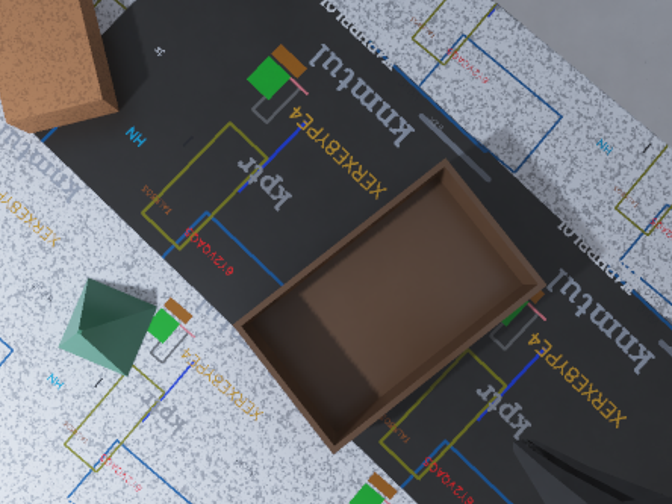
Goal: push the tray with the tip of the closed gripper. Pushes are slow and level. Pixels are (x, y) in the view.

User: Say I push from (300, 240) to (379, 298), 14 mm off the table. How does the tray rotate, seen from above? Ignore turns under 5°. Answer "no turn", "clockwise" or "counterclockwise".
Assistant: no turn

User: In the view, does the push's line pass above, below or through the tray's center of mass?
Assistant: Through it

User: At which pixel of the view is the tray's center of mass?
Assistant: (387, 303)

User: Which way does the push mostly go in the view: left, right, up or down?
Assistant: right
